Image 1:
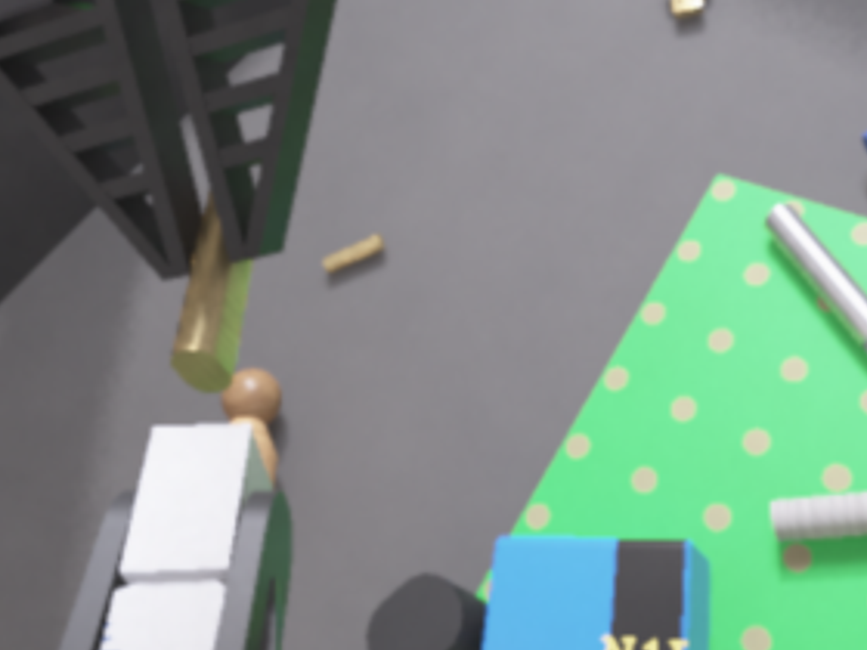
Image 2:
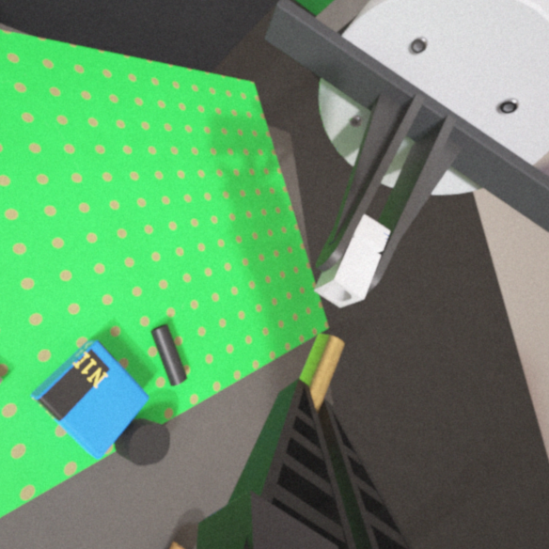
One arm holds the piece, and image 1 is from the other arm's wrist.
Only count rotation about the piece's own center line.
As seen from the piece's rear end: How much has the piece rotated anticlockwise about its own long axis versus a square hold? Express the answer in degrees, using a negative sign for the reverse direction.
-0.1
